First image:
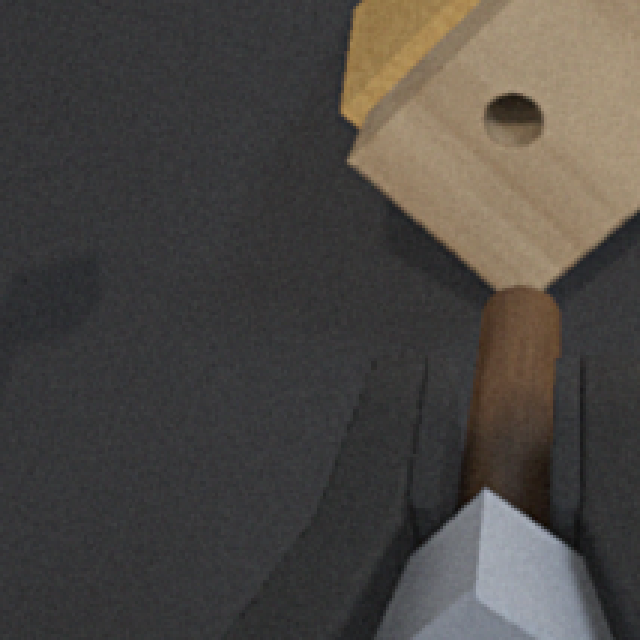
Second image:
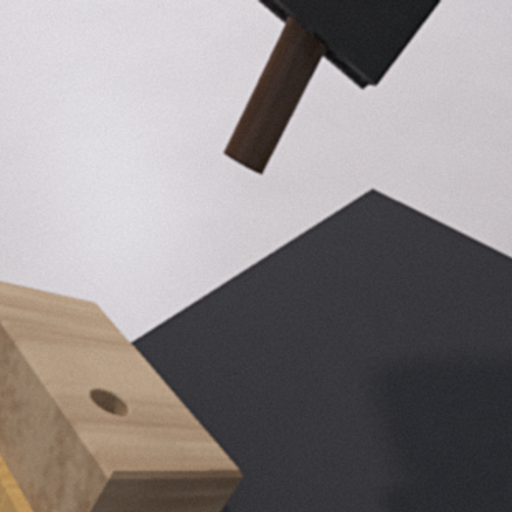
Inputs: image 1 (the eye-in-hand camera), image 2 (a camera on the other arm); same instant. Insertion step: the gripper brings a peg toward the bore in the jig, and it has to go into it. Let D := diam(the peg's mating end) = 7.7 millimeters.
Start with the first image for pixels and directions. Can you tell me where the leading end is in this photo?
(521, 320)
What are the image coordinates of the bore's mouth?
(513, 122)
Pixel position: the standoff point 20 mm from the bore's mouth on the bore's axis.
(505, 186)
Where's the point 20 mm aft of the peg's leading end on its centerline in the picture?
(511, 438)
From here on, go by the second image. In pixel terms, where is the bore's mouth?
(110, 402)
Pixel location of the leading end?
(242, 163)
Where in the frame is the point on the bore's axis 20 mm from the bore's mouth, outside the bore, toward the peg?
(158, 315)
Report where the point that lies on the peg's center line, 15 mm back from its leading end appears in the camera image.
(285, 78)
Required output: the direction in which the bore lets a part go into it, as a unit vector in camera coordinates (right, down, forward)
[-0.51, 0.79, 0.34]
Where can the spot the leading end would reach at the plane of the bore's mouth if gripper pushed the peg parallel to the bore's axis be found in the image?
(114, 396)
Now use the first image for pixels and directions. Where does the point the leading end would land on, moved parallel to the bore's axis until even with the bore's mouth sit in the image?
(537, 123)
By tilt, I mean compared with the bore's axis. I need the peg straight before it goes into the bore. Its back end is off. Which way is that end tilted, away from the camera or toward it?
Toward the camera.
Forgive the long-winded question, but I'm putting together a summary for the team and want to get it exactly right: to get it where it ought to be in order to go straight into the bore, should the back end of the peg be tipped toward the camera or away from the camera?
Away
